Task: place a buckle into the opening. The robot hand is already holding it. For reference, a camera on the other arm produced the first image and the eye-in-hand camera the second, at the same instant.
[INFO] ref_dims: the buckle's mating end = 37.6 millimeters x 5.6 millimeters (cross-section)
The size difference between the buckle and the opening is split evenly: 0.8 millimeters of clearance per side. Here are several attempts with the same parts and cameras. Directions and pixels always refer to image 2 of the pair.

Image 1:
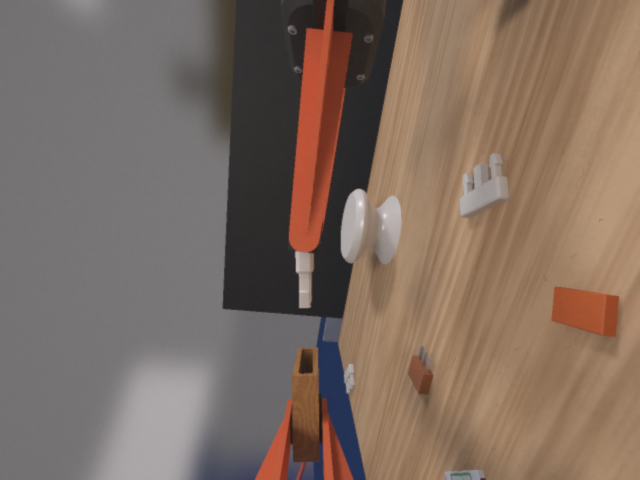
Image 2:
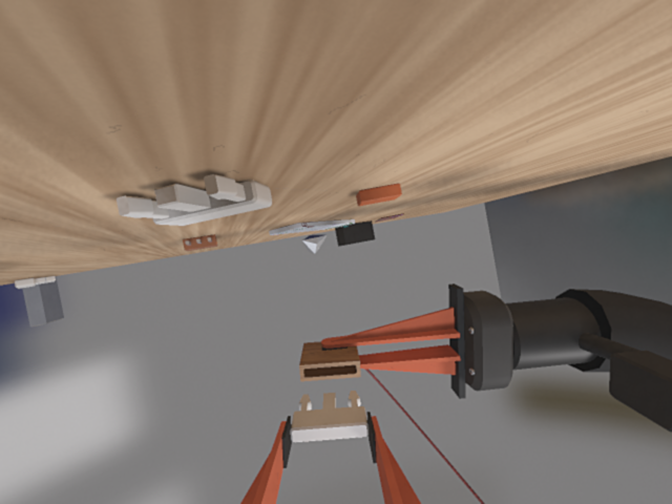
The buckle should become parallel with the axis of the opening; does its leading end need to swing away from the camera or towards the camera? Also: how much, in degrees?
0.1 deg away
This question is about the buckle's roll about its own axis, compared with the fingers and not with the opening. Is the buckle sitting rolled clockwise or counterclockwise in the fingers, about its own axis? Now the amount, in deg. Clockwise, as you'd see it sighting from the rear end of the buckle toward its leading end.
1.4 deg counterclockwise
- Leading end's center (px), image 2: [329, 396]

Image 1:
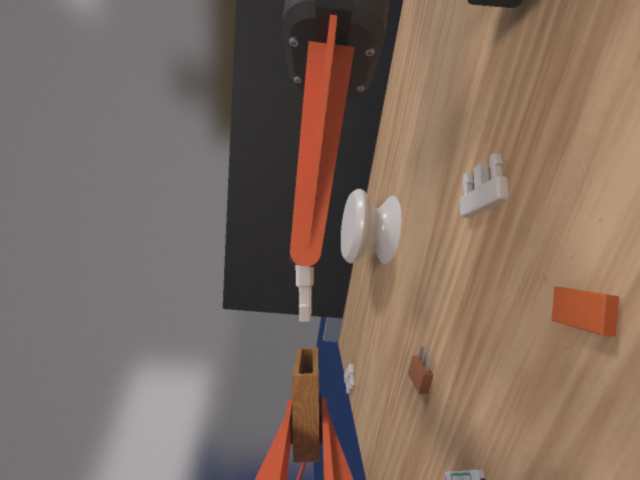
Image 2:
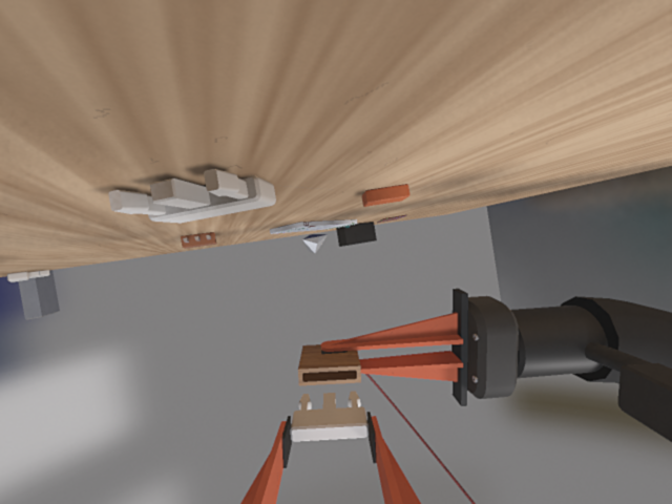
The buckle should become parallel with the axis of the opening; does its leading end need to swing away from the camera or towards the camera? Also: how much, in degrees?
0.0 deg
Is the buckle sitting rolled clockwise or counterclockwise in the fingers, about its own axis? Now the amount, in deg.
0.0 deg
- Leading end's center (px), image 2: [329, 396]

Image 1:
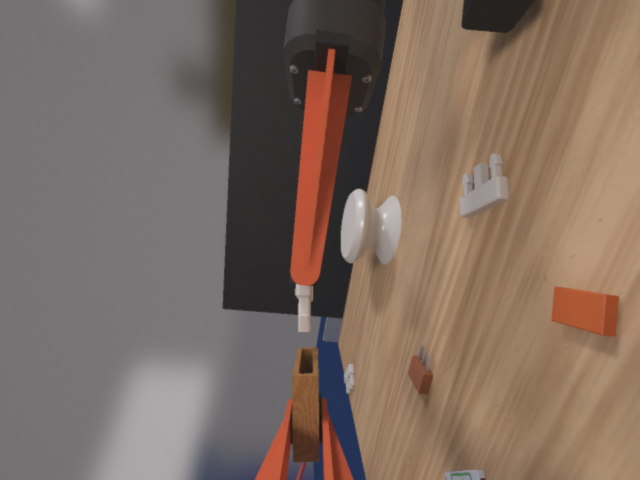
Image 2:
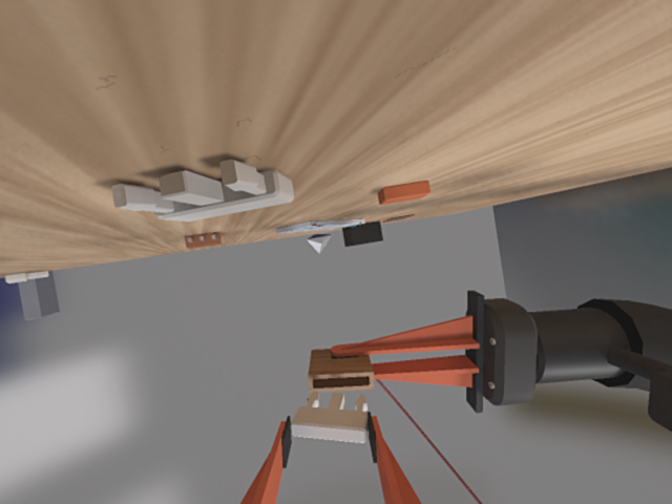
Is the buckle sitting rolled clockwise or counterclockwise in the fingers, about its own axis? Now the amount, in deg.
0.0 deg
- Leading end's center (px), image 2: [338, 396]

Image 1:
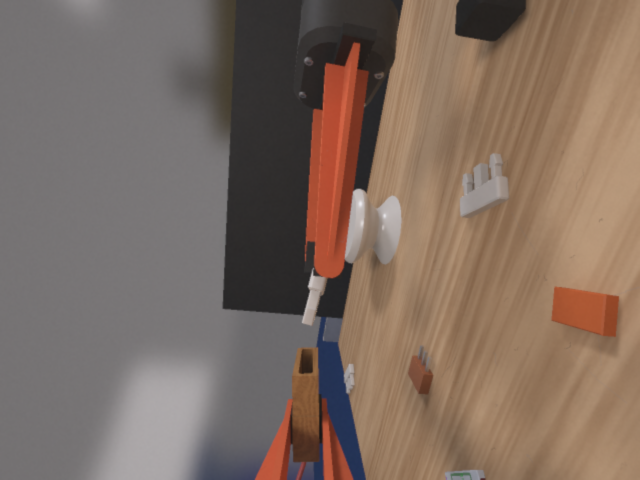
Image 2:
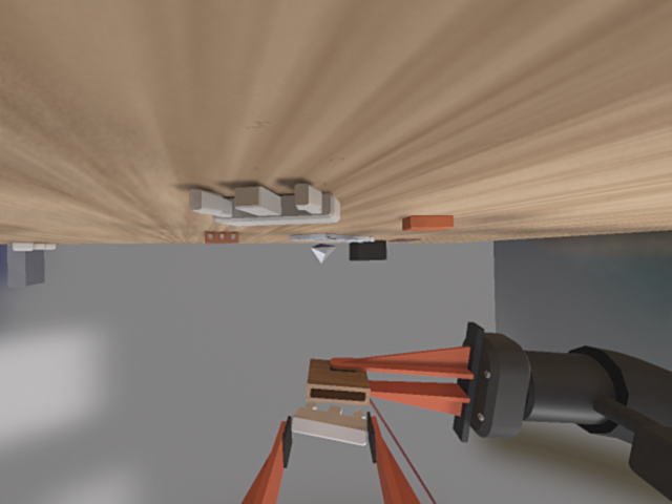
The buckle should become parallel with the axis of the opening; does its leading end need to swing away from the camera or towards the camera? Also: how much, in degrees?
16.8 deg towards
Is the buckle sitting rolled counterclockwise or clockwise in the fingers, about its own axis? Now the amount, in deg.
10.8 deg clockwise
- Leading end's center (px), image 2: [335, 410]
